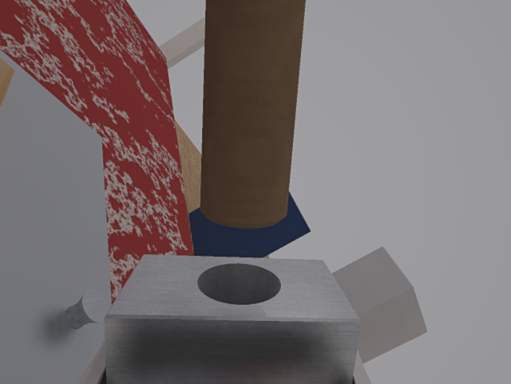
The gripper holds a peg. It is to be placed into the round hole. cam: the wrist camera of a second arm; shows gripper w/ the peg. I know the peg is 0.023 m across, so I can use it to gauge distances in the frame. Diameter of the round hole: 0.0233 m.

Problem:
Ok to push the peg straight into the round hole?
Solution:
Yes. It's lined up and straight, so guide it straight in.
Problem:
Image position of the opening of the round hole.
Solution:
(239, 281)
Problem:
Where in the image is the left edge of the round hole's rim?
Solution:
(197, 279)
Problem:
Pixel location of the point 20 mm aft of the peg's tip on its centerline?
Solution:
(247, 140)
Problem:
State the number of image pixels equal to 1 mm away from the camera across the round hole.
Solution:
1.8
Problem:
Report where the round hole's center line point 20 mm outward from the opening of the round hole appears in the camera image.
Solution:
(243, 213)
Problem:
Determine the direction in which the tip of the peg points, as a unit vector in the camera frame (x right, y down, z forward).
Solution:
[-0.06, 0.97, 0.23]
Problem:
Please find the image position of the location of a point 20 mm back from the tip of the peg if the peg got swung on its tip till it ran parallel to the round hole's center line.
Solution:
(247, 140)
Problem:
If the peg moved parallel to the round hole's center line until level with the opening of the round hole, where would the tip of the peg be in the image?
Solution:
(239, 281)
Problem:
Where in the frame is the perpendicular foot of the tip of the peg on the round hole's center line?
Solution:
(243, 216)
